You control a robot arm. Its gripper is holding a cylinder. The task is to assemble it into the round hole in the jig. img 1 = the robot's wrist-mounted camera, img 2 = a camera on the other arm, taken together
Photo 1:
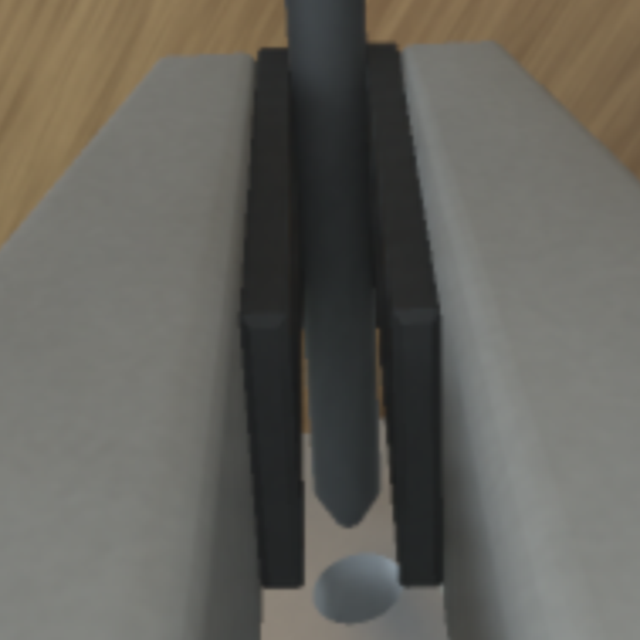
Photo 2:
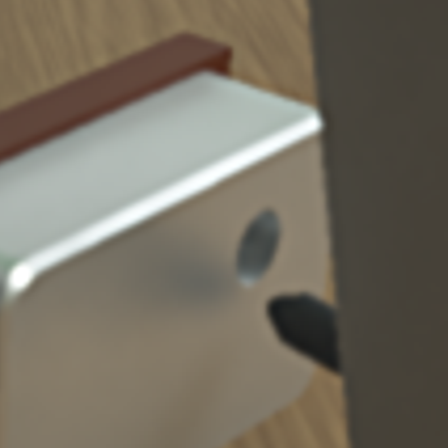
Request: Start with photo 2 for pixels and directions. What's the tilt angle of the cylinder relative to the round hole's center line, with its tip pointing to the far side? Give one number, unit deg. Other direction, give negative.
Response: 10

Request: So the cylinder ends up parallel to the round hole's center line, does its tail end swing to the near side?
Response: no

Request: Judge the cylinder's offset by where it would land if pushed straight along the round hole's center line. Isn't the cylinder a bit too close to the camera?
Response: No

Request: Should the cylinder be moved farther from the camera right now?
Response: No

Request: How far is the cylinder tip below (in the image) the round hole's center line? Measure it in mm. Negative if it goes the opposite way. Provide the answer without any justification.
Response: 4.3

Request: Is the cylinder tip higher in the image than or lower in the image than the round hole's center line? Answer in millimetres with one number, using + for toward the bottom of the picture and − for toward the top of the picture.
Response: 4.3
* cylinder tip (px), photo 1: [348, 518]
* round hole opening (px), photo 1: [357, 587]
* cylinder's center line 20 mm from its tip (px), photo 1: [338, 296]
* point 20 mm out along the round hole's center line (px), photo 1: [287, 370]
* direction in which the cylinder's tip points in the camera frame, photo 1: [0.08, 0.90, 0.42]
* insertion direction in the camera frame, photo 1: [0.28, 0.88, 0.39]
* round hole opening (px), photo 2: [258, 247]
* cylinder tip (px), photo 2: [273, 306]
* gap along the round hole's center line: 2.2 mm
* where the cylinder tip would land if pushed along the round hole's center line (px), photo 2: [253, 298]
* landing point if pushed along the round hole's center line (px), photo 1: [355, 540]
